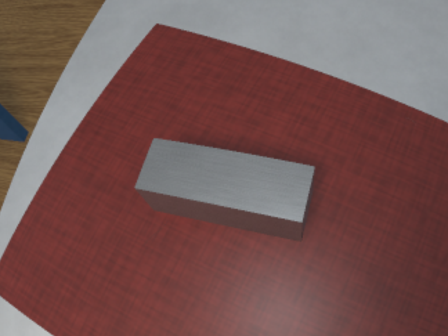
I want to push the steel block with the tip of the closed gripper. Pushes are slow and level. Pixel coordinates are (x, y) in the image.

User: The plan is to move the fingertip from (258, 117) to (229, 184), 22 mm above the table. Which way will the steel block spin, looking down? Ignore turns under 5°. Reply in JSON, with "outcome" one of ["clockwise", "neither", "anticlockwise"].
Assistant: {"outcome": "neither"}
